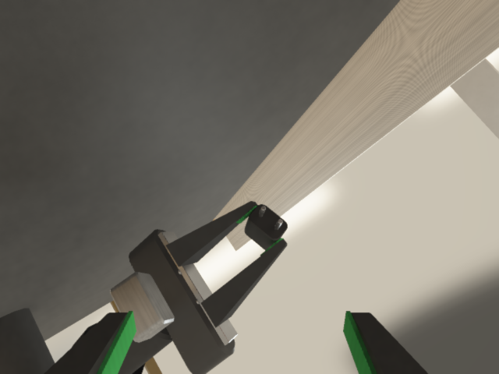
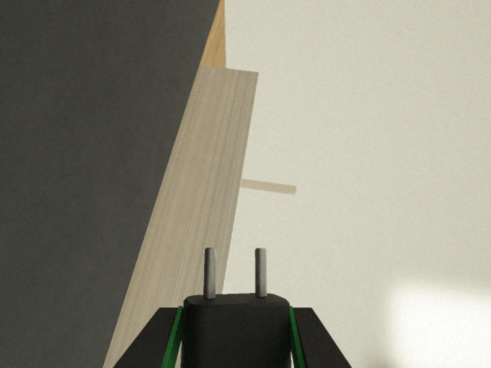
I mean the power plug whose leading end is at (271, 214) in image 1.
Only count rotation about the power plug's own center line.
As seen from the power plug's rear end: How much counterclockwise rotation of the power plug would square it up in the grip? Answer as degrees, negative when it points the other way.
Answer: 15
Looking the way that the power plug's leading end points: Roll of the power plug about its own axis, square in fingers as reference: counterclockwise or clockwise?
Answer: clockwise
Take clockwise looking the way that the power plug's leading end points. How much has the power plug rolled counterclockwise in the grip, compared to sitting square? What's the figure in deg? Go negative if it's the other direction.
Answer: -15
